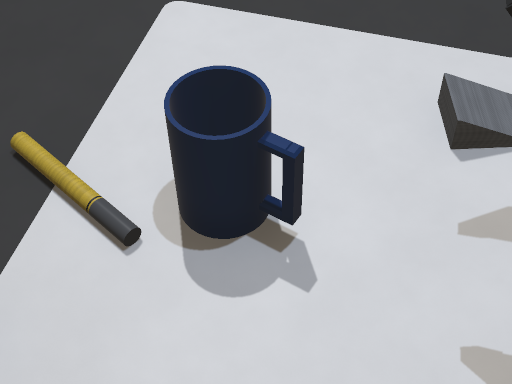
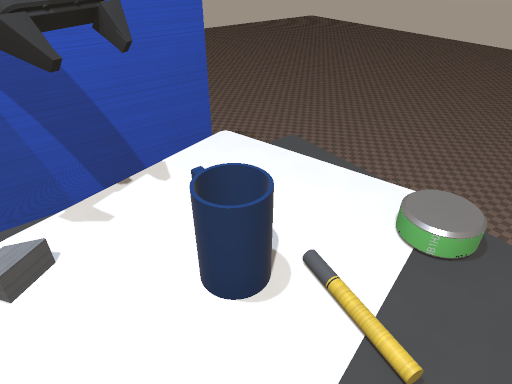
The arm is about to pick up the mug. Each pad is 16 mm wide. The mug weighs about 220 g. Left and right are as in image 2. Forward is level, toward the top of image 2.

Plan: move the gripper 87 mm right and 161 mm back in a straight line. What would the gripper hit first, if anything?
Nothing
